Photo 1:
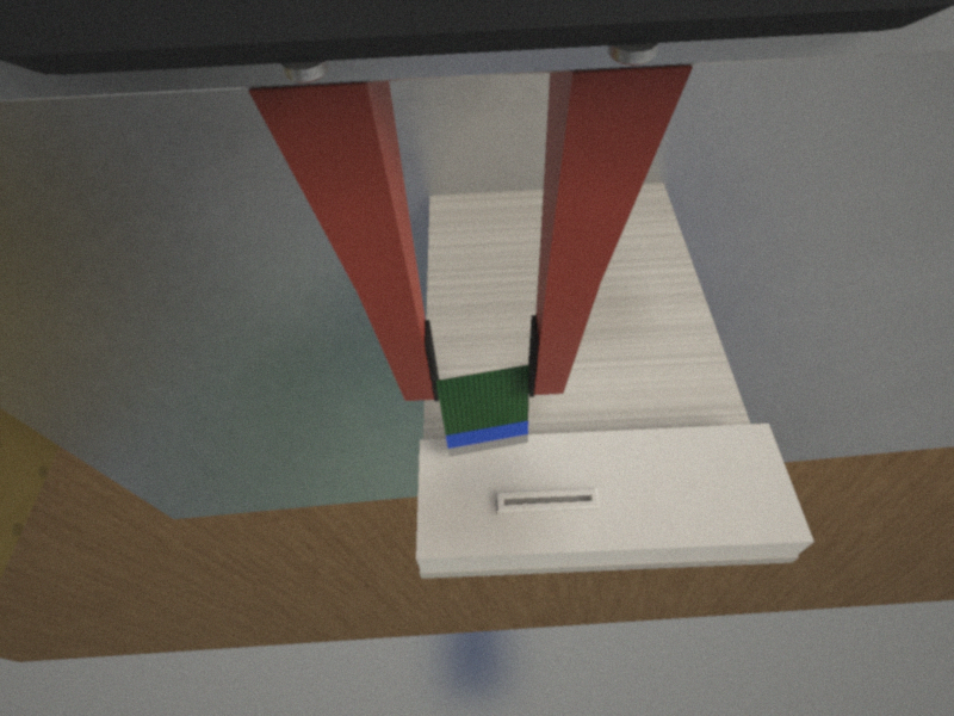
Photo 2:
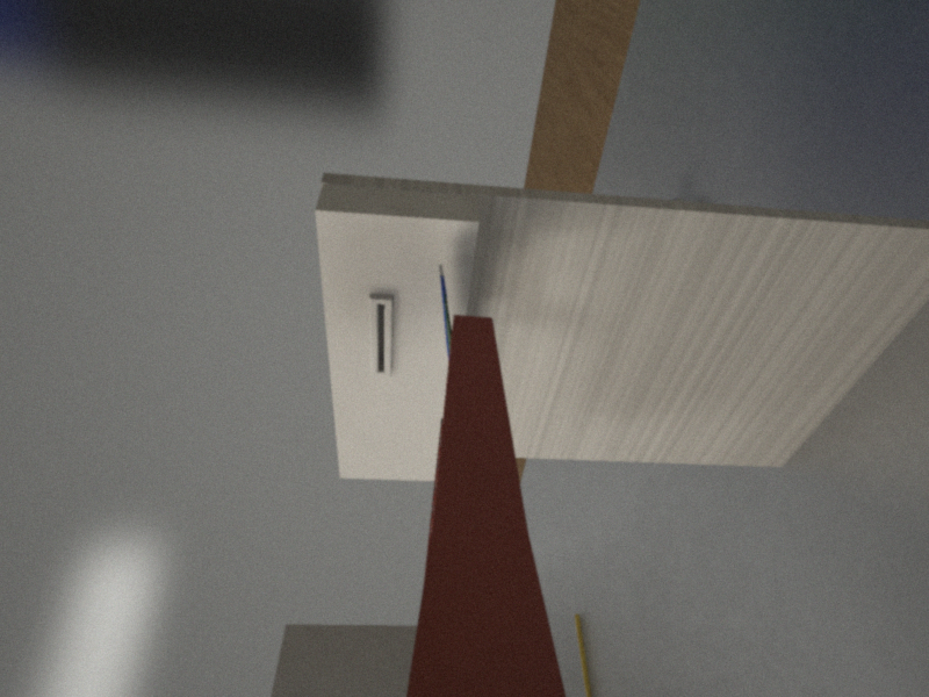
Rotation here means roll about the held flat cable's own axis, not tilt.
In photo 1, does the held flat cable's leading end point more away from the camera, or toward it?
Away

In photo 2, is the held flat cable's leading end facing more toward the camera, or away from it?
Away

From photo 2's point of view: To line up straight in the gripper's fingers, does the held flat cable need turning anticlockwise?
No

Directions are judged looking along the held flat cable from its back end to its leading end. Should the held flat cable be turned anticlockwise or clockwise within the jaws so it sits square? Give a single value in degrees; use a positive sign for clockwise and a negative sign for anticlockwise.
8

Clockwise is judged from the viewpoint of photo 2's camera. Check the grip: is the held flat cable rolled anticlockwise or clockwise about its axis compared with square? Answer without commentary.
Anticlockwise

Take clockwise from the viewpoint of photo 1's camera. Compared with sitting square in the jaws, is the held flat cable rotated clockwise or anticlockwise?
Anticlockwise
